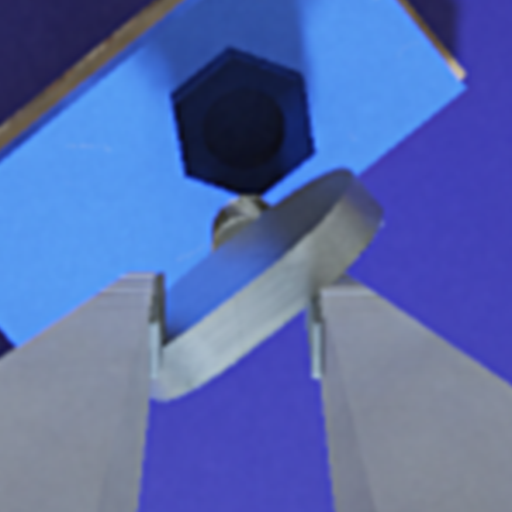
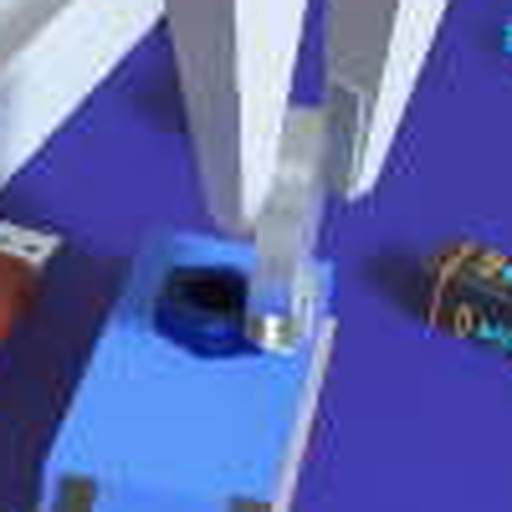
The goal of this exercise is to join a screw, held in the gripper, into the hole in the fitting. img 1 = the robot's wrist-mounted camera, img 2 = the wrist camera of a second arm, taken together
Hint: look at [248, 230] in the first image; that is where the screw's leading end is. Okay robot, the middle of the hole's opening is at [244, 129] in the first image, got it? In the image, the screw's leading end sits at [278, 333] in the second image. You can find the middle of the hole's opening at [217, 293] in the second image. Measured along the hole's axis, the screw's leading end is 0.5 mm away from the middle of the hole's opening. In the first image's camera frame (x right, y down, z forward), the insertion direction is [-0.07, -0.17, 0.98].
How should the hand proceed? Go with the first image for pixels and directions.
Tilt the screw's tail end 3.9° right, pivoting on its tip. Shift the screw 1 mm left and 13 mm up in the image. Then push it straight in.
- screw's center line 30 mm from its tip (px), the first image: [250, 303]
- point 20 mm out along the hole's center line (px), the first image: [257, 162]
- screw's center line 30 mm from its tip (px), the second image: [297, 163]
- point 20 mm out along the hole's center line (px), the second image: [233, 181]
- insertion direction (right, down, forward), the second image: [-0.05, 0.77, 0.64]
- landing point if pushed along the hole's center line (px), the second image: [277, 335]
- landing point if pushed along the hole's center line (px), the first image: [248, 229]
